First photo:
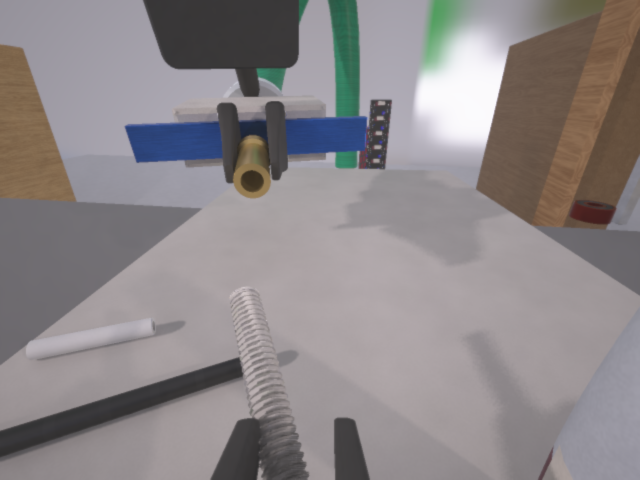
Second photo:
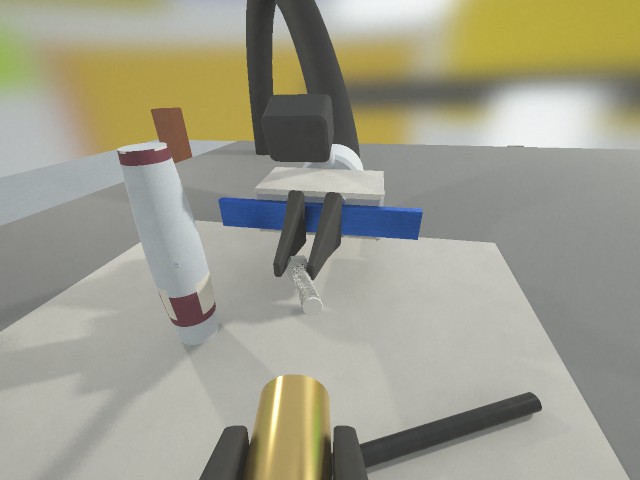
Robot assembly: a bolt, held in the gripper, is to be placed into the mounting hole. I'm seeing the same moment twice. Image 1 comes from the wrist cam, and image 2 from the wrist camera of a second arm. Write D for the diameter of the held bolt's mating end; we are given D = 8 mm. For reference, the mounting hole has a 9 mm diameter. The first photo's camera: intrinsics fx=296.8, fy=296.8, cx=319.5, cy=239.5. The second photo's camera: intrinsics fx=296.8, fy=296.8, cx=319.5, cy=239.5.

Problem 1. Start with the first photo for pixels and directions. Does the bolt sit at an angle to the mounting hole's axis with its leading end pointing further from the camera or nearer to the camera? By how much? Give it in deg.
7 deg nearer
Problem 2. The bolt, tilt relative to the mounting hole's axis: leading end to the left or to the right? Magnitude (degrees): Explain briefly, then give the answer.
Leading end at (244, 296)
30 mm back along its center line: (270, 411)
If it were straight, that would be at (236, 407)
The difference has a component of 35.4 px to the right
At about 5.46 px/mm, that's 35.4 / 5.46 = 6.5 mm
Its tail end leans asin(6.5 / 30) = 13° that way, so its leading end points to the left
So: 13 deg left
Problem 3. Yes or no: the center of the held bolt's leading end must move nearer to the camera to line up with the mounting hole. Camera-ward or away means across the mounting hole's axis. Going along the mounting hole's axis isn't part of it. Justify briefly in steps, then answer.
The first photo: leading end at (244, 296), mounting hole at (252, 181)
The second photo: leading end at (312, 307), mounting hole at (294, 400)
Let g be the gap along the axis, d the offset away from the first photo's camera, and s the offset to the right in the first photo
s ≈ 0.0 mm
In the first photo it looks 30.1 mm out along the axis: 0.34 g + 0.94 d = 30.1
In the second photo it looks 31.5 mm out along the axis: 0.78 g - 0.61 d - 0.18 s = 31.5
Solving: g = 51.0 mm, d = 13.6 mm
So: yes
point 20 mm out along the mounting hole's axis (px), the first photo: (250, 202)
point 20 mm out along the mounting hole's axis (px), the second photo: (300, 334)
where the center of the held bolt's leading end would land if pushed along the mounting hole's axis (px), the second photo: (307, 443)
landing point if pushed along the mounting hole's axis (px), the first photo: (250, 212)
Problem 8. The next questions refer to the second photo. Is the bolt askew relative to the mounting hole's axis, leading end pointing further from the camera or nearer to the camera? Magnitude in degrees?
10 deg nearer
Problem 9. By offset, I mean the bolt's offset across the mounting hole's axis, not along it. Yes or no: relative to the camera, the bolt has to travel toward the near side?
Yes
